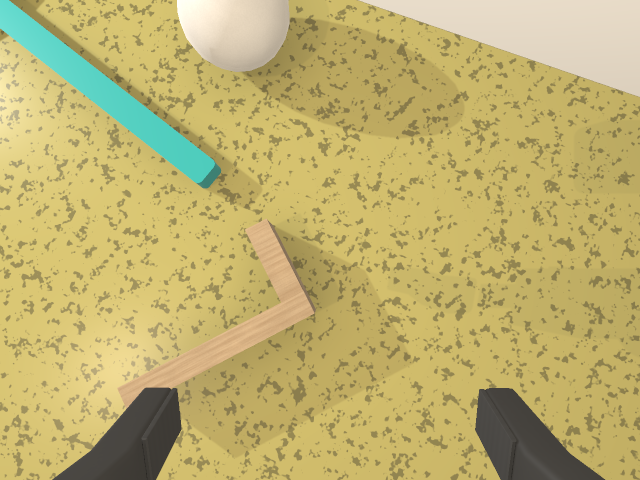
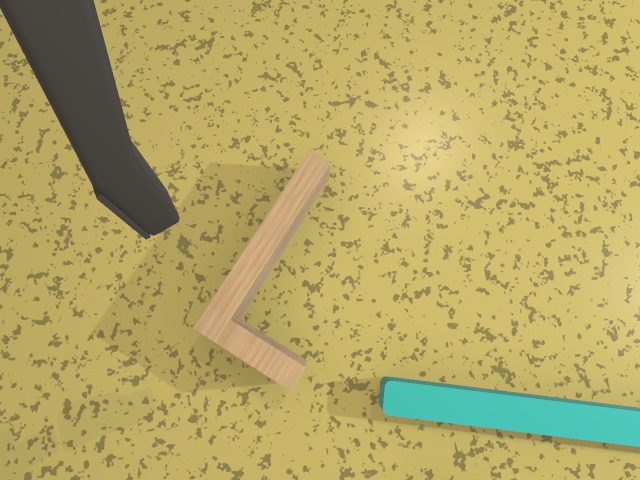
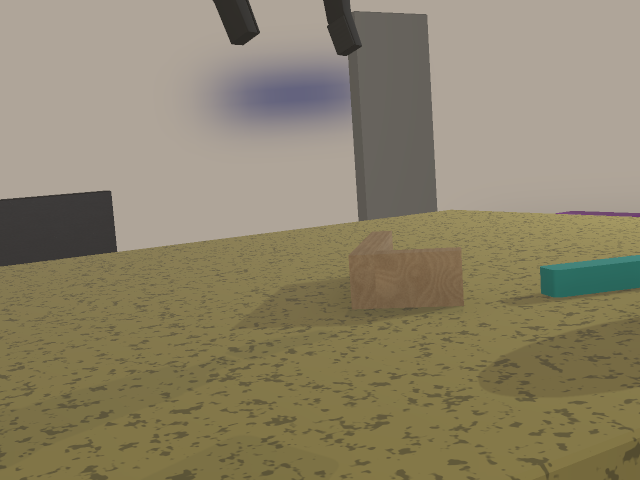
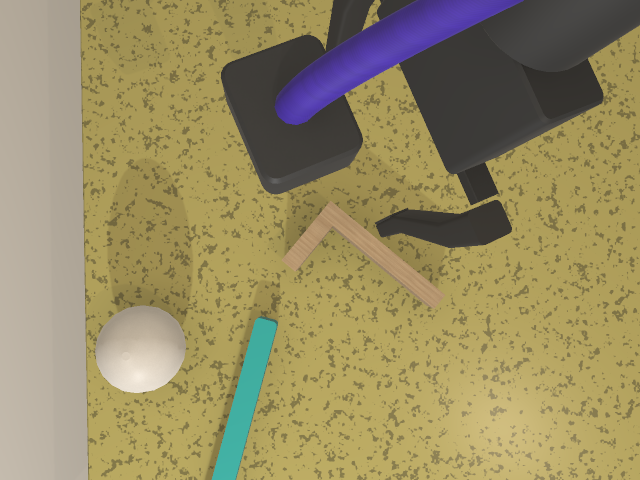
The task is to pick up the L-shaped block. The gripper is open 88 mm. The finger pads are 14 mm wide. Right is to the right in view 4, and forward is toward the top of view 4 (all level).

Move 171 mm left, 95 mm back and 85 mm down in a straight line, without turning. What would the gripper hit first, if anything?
Nothing
